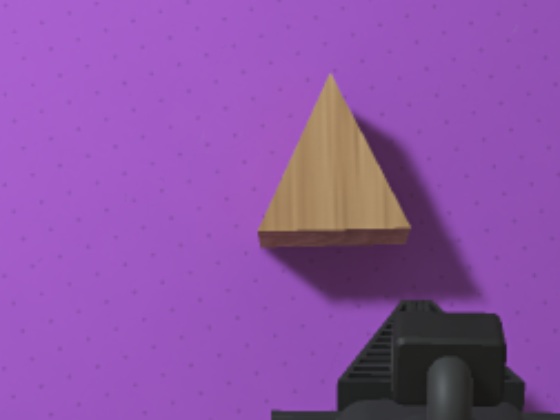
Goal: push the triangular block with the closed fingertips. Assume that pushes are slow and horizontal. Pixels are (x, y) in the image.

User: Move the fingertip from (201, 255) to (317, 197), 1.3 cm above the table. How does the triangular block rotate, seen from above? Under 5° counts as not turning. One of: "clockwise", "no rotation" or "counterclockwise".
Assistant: counterclockwise
